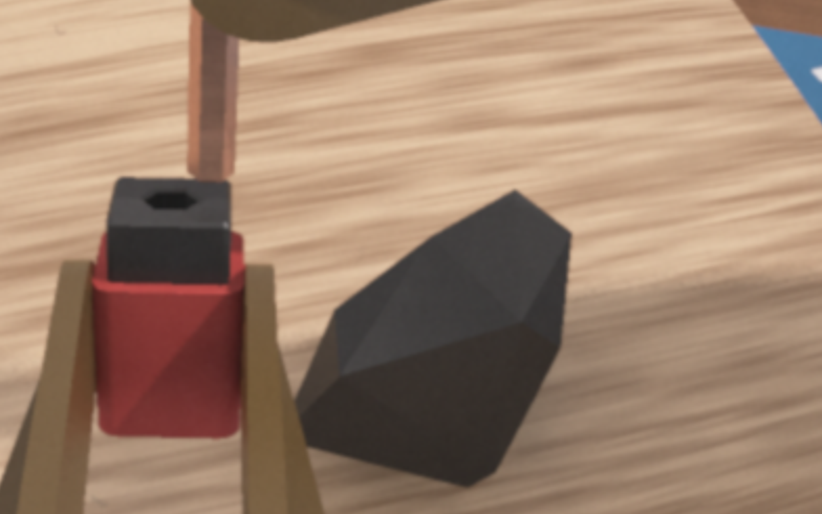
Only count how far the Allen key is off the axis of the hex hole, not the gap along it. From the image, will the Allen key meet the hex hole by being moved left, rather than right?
Yes
